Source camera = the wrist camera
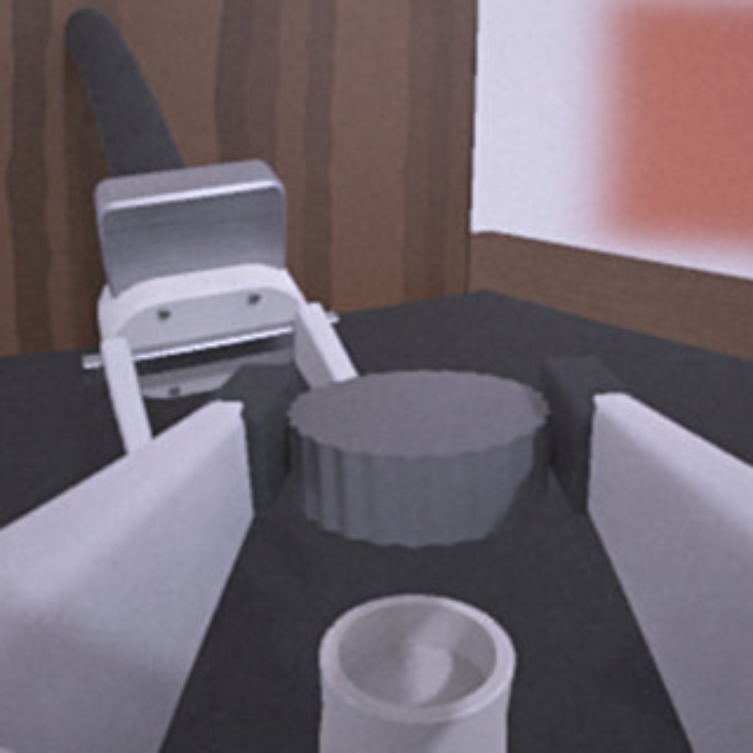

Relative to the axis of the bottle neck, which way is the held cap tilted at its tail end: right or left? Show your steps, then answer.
Lower end at (420, 483)
10 mm back along its center line: (418, 425)
If it were straight, that would be at (422, 428)
The difference has a component of 3.5 px left
At about 6.5 px/mm, that's 3.5 / 6.5 = 0.5 mm
Its tail end leans asin(0.5 / 10) = 3° that way, so its lower end points right
=> left
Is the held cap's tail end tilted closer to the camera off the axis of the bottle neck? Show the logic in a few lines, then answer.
If it were straight, the held cap would be seen about 59° from end-on
It's seen about 64° from end-on
Its tail end leans 64 - 59 = 5° farther from the camera, so its lower end points closer to the camera
=> no
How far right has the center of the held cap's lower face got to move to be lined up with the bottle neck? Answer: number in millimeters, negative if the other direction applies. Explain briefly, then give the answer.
Lower end at (420, 483), bottle neck at (417, 651)
Gap along the axis ≈ 33.6 mm
Pushed straight on, it lands at (414, 633)
Its miss has a component of 4.1 px left
Scale that way ≈ 5.64 px/mm
Offset = 4.1 / 5.64 = 0.7 mm
=> 0.7
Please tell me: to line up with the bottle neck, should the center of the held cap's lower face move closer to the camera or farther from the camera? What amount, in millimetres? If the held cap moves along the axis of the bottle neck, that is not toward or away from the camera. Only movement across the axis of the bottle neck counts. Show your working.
Lower end at (420, 483), bottle neck at (417, 651)
Gap along the axis ≈ 33.6 mm
Pushed straight on, it lands at (414, 633)
Its miss has a component of 18.0 px farther from the camera
Scale that way ≈ 3.64 px/mm
Offset = 18.0 / 3.64 = 4.9 mm
=> 4.9 mm closer
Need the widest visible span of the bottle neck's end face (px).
186
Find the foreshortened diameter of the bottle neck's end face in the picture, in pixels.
122
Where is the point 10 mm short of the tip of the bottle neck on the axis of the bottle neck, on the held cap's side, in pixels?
(419, 611)
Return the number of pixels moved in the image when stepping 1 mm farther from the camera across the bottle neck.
3.7
